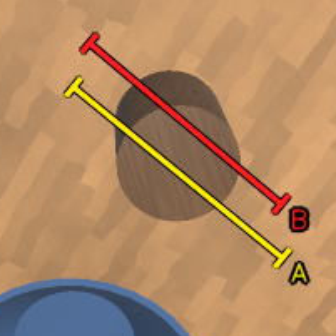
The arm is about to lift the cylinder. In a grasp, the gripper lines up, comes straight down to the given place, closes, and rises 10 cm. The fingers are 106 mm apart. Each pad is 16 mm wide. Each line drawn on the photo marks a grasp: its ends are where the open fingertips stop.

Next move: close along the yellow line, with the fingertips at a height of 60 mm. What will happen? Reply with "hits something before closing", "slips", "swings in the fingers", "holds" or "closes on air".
closes on air
